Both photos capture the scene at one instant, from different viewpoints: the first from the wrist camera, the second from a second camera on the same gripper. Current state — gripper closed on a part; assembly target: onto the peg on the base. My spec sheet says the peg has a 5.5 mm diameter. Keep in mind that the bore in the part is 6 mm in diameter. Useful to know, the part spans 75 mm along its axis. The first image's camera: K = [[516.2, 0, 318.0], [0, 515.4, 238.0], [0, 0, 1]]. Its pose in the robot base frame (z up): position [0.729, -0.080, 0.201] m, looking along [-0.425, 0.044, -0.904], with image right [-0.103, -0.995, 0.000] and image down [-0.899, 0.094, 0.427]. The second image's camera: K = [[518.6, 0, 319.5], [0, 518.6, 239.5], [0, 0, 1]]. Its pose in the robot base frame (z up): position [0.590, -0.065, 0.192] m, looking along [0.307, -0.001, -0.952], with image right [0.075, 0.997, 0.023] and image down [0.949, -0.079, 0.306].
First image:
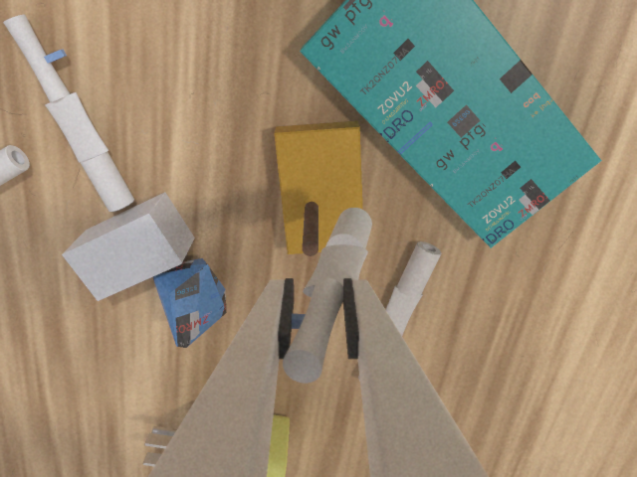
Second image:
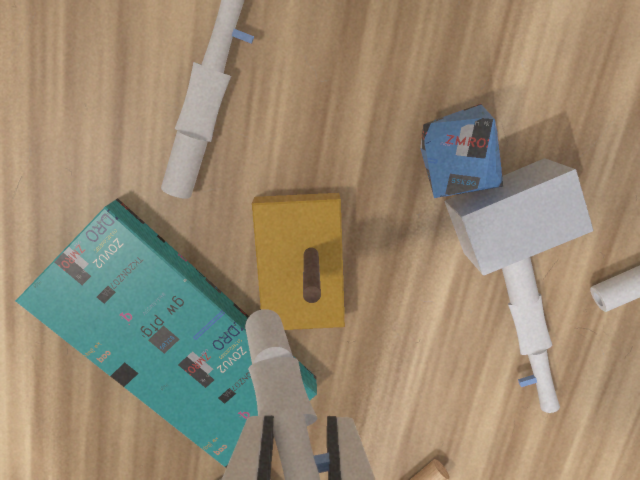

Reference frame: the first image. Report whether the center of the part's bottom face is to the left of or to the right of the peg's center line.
right
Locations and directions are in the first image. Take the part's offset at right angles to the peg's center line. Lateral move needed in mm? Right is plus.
-15.1 mm
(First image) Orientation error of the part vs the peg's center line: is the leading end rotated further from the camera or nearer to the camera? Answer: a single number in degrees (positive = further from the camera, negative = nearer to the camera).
2
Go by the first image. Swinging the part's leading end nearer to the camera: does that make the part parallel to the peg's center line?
yes
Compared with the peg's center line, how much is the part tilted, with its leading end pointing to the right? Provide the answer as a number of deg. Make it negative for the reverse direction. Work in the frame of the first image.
11
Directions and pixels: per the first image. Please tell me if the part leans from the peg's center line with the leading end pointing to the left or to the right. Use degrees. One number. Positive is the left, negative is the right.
-11
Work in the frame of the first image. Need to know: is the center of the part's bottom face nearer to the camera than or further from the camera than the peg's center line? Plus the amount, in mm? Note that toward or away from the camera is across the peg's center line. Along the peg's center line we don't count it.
nearer, 8.8 mm
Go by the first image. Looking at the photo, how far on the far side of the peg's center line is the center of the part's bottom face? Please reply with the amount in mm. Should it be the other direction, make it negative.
-8.8
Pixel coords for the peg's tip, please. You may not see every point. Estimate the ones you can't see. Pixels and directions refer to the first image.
[310, 248]
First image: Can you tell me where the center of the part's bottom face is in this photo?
[355, 223]
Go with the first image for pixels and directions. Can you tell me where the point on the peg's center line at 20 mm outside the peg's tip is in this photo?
[309, 278]
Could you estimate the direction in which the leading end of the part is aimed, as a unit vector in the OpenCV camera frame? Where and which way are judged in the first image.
[0.20, -0.39, 0.90]
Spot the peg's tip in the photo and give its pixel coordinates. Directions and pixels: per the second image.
[311, 294]
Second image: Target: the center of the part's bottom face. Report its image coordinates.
[263, 325]
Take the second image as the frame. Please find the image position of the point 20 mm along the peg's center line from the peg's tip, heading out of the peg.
[312, 325]
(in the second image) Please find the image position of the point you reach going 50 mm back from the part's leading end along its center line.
[291, 436]
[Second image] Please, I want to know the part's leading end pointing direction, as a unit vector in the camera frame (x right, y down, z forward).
[-0.22, -0.33, 0.92]
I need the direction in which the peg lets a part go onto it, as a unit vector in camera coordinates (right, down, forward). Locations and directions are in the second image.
[-0.02, -0.31, 0.95]
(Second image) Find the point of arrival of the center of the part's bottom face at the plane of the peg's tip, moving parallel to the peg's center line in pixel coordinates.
[263, 323]
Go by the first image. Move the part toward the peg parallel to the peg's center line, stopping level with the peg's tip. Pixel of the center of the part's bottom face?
[354, 221]
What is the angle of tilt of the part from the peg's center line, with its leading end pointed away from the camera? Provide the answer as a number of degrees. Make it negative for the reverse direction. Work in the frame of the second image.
-1
